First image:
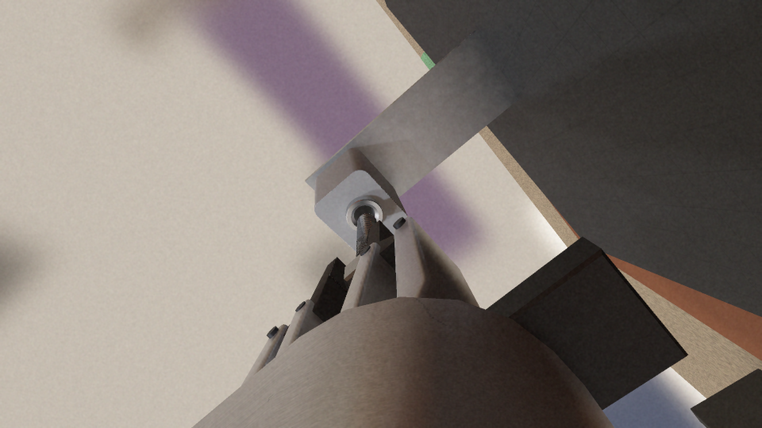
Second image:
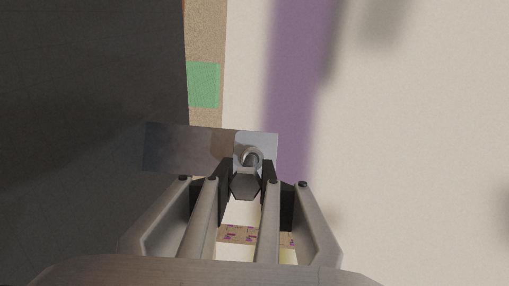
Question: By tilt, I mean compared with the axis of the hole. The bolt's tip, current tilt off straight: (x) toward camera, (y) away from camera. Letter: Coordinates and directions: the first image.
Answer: y
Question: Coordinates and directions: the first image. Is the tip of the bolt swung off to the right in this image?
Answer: Yes.
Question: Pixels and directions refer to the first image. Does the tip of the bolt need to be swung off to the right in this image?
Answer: No.
